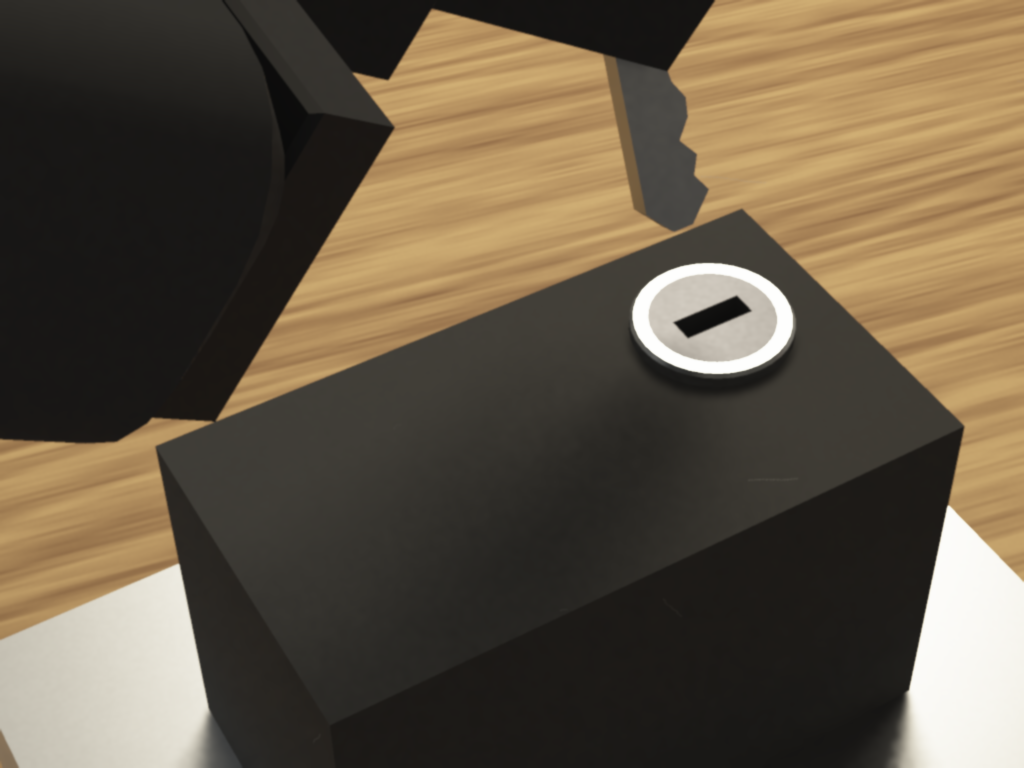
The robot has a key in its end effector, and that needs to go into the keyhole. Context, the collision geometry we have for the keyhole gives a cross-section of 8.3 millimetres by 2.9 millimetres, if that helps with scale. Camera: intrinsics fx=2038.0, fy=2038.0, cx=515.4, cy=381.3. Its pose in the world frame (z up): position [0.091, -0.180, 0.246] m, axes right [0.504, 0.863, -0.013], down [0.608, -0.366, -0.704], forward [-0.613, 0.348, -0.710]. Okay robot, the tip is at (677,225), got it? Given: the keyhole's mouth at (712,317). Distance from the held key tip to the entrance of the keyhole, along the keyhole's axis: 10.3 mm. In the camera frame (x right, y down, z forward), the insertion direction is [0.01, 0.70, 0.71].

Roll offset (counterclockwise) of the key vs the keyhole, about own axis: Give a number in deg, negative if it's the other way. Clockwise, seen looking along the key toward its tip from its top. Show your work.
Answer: Across its tip, its midline runs from (667,229) to (686,221)
Matched to the keyhole, that would run from (667,229) to (686,221)
So it's rolled about 0°
Answer: 0

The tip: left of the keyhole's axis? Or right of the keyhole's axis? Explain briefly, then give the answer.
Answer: Tip at (677,225), keyhole at (712,317)
Gap along the axis ≈ 10.3 mm
Pushed straight in, it lands at (672,297)
Its miss has a component of 40.9 px left
Scale that way ≈ 9.36 px/mm
Offset = 40.9 / 9.36 = 4.4 mm
Answer: Left

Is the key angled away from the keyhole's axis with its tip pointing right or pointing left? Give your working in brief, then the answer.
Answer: Tip at (677,225)
10 mm back along its center line: (660,136)
If it were straight, that would be at (681,149)
The difference has a component of 22.4 px left
At about 9.89 px/mm, that's 22.4 / 9.89 = 2.3 mm
Its top leans asin(2.3 / 10) = 13° that way, so its tip points right
Answer: Right

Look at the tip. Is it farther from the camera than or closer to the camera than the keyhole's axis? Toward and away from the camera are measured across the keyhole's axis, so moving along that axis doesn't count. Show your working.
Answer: Tip at (677,225), keyhole at (712,317)
Gap along the axis ≈ 10.3 mm
Pushed straight in, it lands at (672,297)
Its miss has a component of 16.6 px farther from the camera
Scale that way ≈ 6.37 px/mm
Offset = 16.6 / 6.37 = 2.6 mm
Answer: Farther

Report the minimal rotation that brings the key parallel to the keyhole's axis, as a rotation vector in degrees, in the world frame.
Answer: [-1, 21, 0]

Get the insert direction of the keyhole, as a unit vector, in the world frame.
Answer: [0.00, 0.00, -1.00]

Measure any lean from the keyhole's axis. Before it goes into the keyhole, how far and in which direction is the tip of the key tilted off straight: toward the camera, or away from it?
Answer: 17° toward the camera

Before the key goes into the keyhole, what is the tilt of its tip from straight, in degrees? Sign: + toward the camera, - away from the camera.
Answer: +17°

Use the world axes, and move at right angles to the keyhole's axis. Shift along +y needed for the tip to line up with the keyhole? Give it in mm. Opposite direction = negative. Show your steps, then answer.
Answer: Move right ≈ 4.4 mm, along [0.59, 0.80, 0.00]
Move farther from the camera ≈ -2.6 mm, along [-0.80, 0.59, 0.00]
y: 4.4 × 0.8 + -2.6 × 0.59 = 2.0 mm
Answer: 2.0
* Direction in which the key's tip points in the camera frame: [0.21, 0.87, 0.44]
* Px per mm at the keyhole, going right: 9.4
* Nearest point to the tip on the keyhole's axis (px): (718,244)
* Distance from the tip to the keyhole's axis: 5.1 mm
